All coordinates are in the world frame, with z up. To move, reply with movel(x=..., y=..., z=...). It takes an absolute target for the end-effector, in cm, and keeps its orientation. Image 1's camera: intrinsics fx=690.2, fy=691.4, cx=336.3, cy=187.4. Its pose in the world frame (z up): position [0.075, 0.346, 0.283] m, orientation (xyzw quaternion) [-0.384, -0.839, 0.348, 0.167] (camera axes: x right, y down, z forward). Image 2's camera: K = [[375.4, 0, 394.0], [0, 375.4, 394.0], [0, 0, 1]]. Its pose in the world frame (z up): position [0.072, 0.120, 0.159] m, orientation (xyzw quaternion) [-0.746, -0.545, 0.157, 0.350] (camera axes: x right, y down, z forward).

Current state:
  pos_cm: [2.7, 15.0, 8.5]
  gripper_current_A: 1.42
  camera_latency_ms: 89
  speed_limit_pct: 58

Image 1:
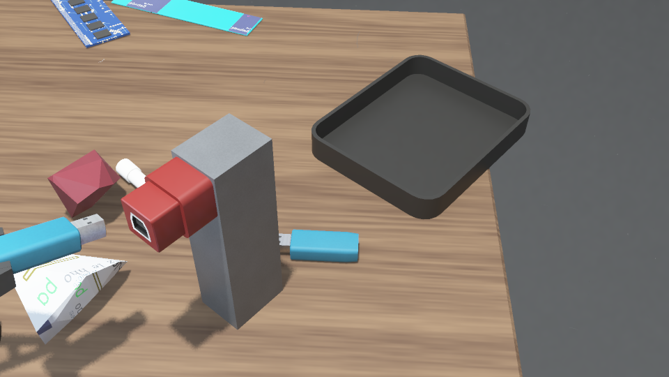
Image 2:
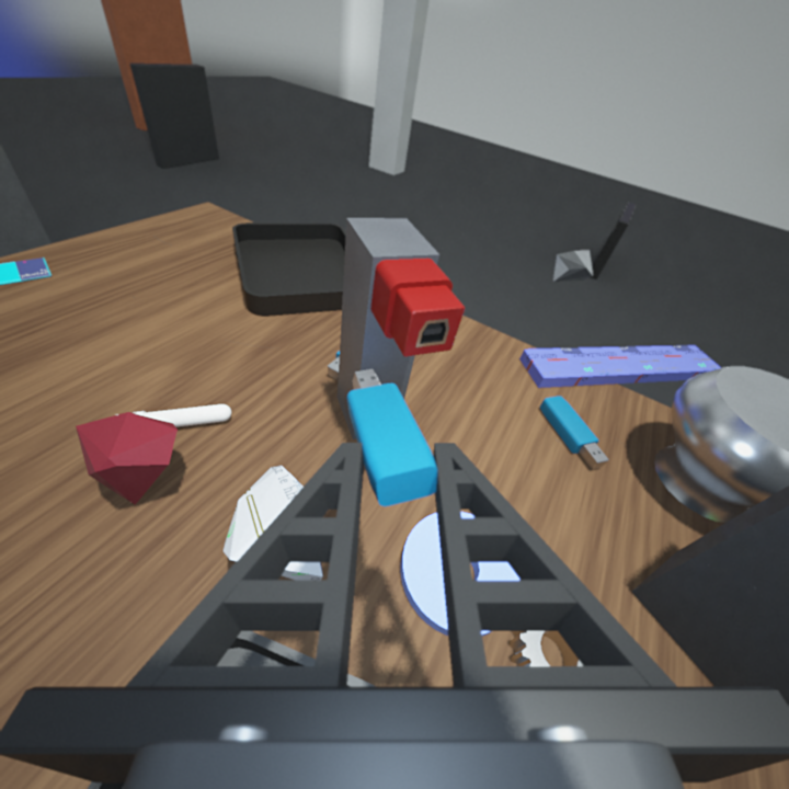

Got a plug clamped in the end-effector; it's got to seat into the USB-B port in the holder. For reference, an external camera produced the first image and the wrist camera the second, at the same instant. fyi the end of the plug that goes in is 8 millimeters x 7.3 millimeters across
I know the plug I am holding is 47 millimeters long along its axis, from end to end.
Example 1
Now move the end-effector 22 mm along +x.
movel(x=4.9, y=15.0, z=8.5)

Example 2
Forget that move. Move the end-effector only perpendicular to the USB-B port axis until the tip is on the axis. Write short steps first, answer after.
Now at [2.7, 15.0, 8.5]
Move by [0.0, 2.4, 1.3]
x: 2.7 + 0.0 = 2.7
y: 15.0 + 2.4 = 17.4
z: 8.5 + 1.3 = 9.8
=> movel(x=2.7, y=17.4, z=9.8)
